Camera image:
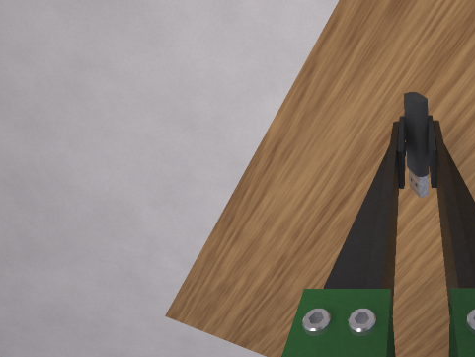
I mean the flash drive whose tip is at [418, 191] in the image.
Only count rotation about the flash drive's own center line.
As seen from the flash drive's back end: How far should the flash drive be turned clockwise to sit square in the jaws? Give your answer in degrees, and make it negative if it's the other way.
26
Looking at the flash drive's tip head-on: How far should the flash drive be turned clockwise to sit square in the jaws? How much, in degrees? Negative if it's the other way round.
-26
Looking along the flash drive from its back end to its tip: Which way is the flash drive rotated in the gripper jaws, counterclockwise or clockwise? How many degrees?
counterclockwise, 26°
